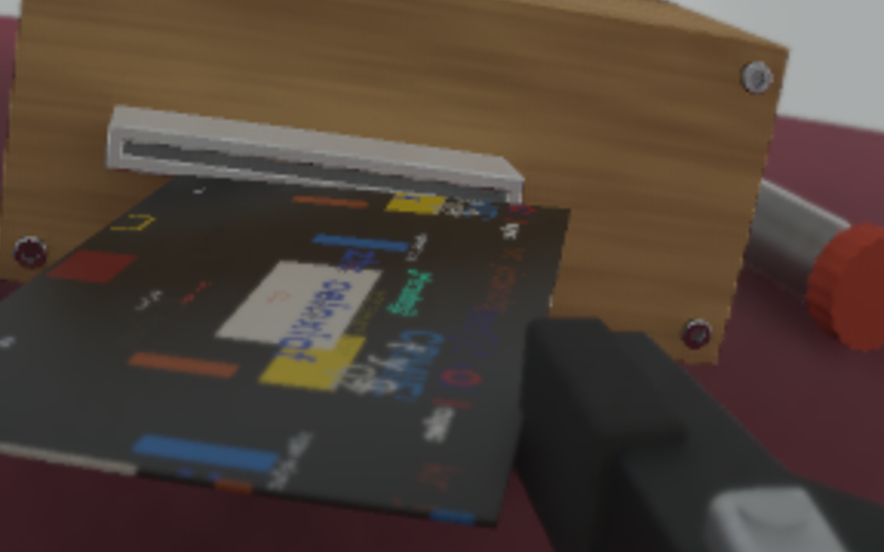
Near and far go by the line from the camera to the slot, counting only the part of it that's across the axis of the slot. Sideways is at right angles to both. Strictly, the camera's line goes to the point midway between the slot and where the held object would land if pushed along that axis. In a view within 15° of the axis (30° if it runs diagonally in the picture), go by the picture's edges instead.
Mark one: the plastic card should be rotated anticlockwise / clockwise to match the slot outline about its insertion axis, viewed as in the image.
clockwise
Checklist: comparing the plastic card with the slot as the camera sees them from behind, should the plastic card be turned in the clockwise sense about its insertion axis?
Yes
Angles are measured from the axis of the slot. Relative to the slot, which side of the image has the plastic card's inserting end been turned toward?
Right
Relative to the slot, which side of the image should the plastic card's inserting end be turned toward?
Left
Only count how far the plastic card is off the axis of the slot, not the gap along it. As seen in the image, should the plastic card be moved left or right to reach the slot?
Left
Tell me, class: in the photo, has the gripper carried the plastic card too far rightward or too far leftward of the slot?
It has carried it too far rightward.
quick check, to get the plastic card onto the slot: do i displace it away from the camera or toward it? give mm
toward the camera, 3.0 mm
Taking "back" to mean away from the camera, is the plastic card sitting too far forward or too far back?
too far back
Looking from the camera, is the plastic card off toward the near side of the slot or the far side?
Far side
